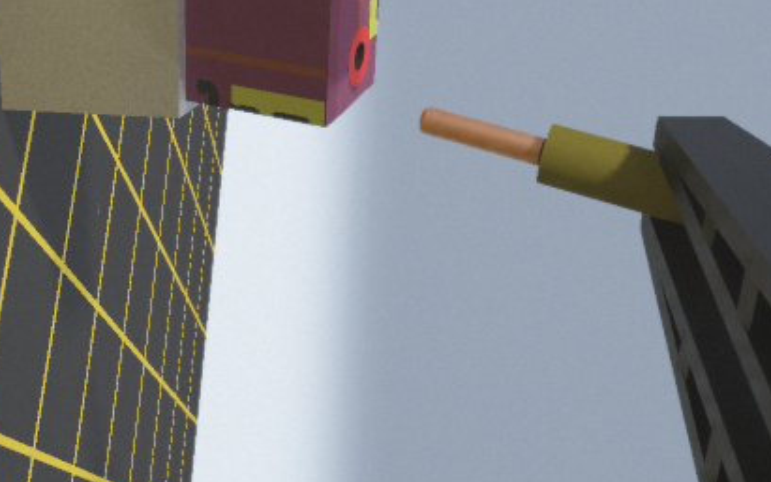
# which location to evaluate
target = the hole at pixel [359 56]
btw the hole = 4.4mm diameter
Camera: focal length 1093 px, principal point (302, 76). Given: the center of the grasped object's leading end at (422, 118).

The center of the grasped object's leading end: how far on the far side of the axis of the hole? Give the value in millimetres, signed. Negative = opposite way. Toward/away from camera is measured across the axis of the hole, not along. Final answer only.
3.2
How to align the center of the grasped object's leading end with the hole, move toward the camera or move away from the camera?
Toward
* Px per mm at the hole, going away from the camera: 2.2
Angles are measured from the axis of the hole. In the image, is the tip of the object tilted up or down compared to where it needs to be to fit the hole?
up
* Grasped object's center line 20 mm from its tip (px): (559, 157)
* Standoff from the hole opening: 10.0 mm
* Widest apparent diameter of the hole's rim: 30 px
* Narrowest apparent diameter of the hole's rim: 9 px
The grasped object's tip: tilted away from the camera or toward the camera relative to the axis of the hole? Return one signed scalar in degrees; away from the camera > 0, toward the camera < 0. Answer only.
-2
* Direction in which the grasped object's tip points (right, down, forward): [-0.91, -0.25, 0.33]
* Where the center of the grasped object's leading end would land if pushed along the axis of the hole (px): (357, 106)
